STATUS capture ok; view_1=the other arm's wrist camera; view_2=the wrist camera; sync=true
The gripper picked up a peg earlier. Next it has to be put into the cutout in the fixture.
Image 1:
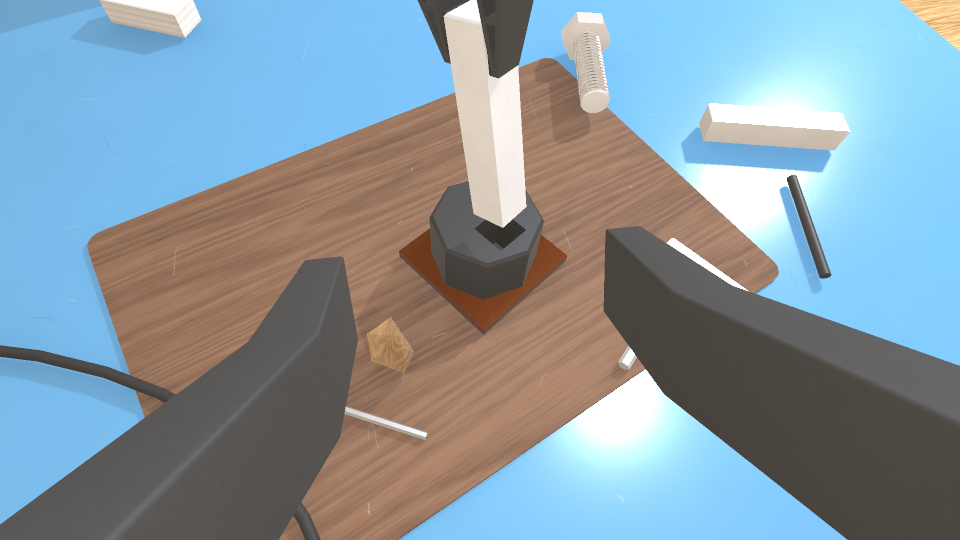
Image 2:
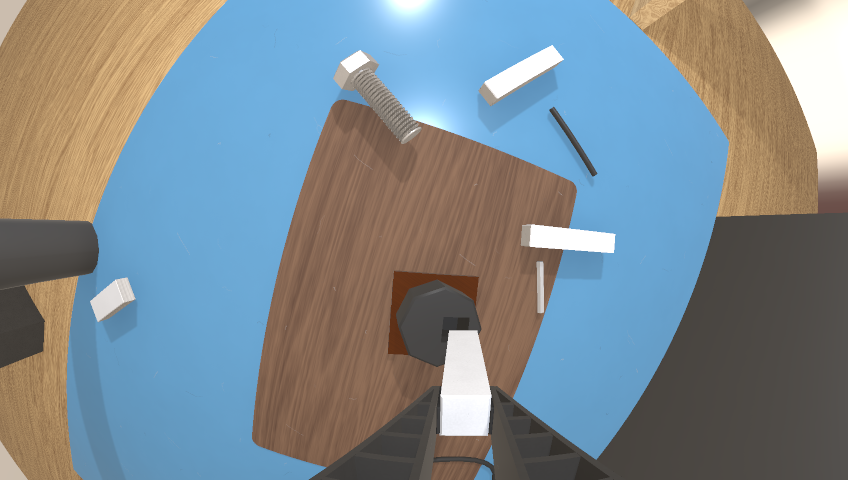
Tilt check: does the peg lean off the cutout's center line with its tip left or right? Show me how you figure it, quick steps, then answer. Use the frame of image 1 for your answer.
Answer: Tip at (500, 211)
50 mm back along its center line: (490, 117)
If it were straight, that would be at (510, 132)
The difference has a component of 22.1 px left
At about 2.52 px/mm, that's 22.1 / 2.52 = 8.8 mm
Its back end leans asin(8.8 / 50) = 10° that way, so its tip points right
=> right
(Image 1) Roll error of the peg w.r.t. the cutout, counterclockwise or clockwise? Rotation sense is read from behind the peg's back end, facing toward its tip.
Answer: counterclockwise
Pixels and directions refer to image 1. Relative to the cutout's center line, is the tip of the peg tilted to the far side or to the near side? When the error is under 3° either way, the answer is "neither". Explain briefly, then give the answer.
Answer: Tip at (500, 211)
50 mm back along its center line: (490, 117)
If it were straight, that would be at (510, 132)
The difference has a component of 15.8 px to the far side
At about 1.77 px/mm, that's 15.8 / 1.77 = 8.9 mm
Its back end leans asin(8.9 / 50) = 10° that way, so its tip points to the near side
=> near side
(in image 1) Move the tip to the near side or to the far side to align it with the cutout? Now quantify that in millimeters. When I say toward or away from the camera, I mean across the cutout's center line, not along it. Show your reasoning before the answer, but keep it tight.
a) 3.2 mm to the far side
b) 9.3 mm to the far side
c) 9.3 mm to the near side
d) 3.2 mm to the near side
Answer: Image 1: tip at (500, 211), cutout at (500, 229)
Image 2: tip at (462, 343), cutout at (455, 330)
Let g be the gap along the axis, d the offset away from image 1's camera, and s the offset to the right in image 1
s ≈ -1.2 mm
In image 1 it looks 8.2 mm out along the axis: 0.6 g + 0.8 d = 8.2
In image 2 it looks 9.7 mm out along the axis: 0.38 g - 0.92 d + 0.06 s = 9.7
Solving: g = 17.9 mm, d = -3.2 mm
=> a
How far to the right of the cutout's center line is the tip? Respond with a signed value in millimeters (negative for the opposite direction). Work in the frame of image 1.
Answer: -1.2
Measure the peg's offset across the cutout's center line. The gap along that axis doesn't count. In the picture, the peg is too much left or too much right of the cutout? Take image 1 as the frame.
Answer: Too much left
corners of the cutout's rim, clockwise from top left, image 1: (474, 228), (499, 208), (526, 230), (500, 251)
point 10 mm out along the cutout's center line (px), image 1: (501, 217)
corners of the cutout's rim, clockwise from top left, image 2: (443, 316), (469, 317), (466, 342), (440, 342)
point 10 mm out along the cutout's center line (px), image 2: (458, 334)
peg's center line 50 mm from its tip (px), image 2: (463, 373)
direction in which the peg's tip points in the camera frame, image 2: [0.11, 0.04, 0.99]
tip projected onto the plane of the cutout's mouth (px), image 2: (456, 334)
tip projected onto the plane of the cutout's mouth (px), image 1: (497, 233)
